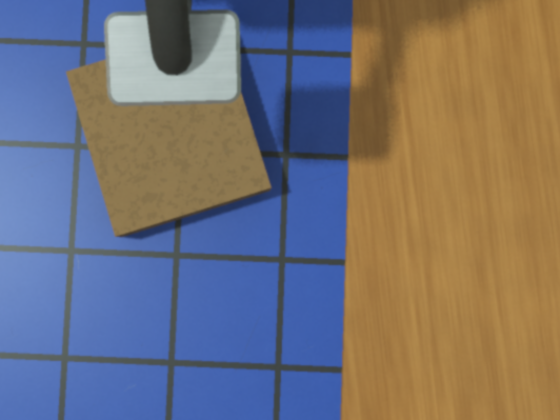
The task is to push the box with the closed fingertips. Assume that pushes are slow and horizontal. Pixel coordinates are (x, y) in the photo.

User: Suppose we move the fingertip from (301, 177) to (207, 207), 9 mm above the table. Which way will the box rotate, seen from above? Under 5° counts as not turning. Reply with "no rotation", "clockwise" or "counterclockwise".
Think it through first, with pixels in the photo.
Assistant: In the photo, it goes mostly left.
The center of mass is at (169, 132).
The push's line passes below the center of mass.
Pushing left, below the center of mass, turns it clockwise.
Answer: clockwise
